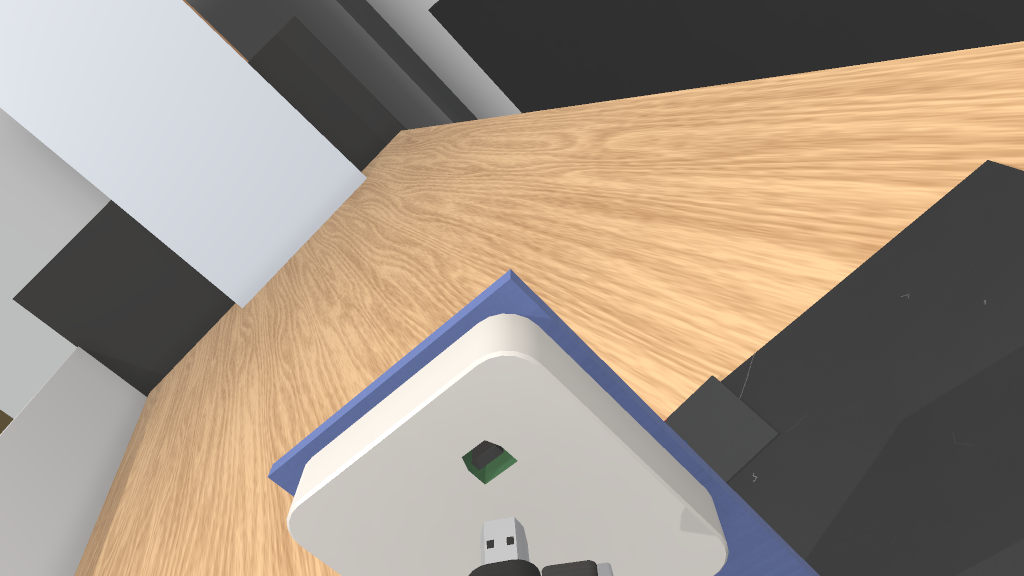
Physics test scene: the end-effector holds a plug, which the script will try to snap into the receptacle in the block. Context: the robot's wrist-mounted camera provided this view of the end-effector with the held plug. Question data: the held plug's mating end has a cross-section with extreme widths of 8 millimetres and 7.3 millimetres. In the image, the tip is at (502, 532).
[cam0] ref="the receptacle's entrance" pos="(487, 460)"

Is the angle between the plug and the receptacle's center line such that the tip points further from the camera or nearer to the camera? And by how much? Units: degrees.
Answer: 2 degrees nearer
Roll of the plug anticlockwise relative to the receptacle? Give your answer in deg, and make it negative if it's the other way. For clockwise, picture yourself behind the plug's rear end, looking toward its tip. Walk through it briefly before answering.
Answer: Across its tip, its midline runs from (481, 536) to (524, 528)
Matched to the receptacle, that would run from (486, 543) to (518, 521)
So it's rolled about 32° clockwise
Final answer: -32
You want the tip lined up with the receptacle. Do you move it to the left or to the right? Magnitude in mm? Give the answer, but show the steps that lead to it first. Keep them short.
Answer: Tip at (502, 532), receptacle at (487, 460)
Gap along the axis ≈ 12.3 mm
Pushed straight in, it lands at (503, 486)
Its miss has a component of 16.5 px to the right
Scale that way ≈ 5.15 px/mm
Offset = 16.5 / 5.15 = 3.2 mm
Final answer: 3.2 mm left
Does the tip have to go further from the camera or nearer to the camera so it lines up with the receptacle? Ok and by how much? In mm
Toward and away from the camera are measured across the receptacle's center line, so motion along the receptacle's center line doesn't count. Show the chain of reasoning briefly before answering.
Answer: Tip at (502, 532), receptacle at (487, 460)
Gap along the axis ≈ 12.3 mm
Pushed straight in, it lands at (503, 486)
Its miss has a component of 25.6 px further from the camera
Scale that way ≈ 4.05 px/mm
Offset = 25.6 / 4.05 = 6.3 mm
Final answer: 6.3 mm nearer
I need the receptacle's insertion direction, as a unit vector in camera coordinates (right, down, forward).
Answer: [0.00, -0.45, 0.89]
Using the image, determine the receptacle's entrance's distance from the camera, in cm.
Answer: 15.7 cm
